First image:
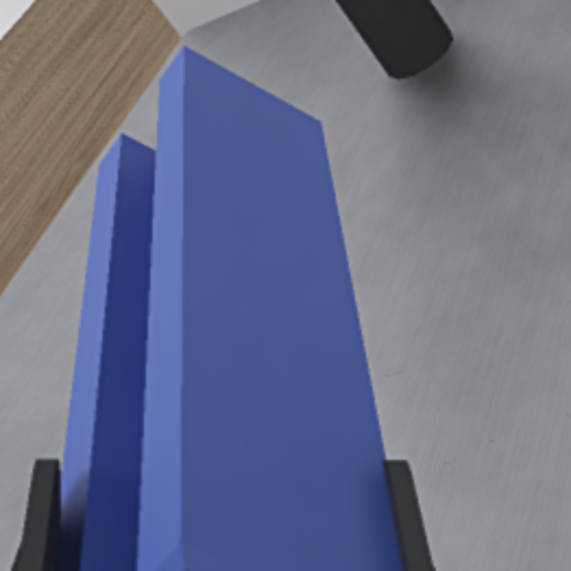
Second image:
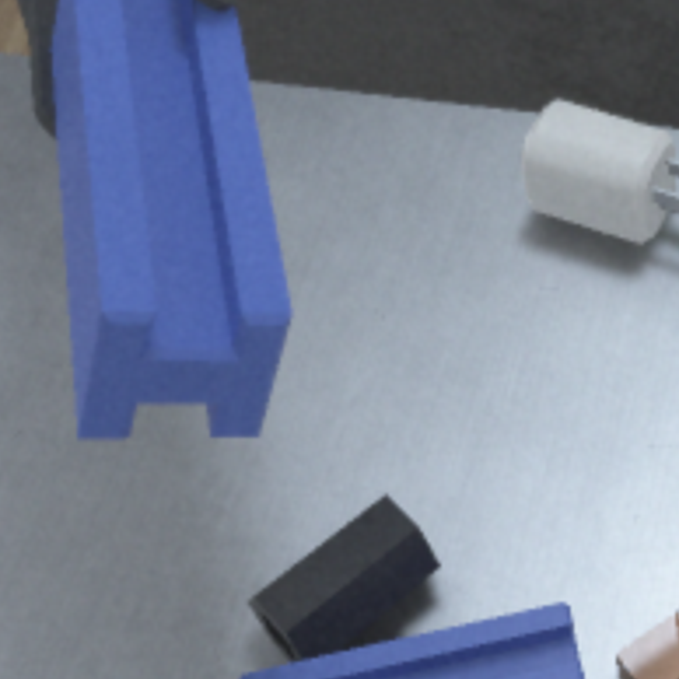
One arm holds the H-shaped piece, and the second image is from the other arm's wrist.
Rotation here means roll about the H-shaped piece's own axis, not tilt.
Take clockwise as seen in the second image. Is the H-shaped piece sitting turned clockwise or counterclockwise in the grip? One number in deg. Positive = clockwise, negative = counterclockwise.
-31
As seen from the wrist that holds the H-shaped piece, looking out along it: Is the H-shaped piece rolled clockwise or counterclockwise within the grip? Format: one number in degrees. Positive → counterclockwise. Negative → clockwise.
-31
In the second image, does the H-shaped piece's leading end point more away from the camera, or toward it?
Toward
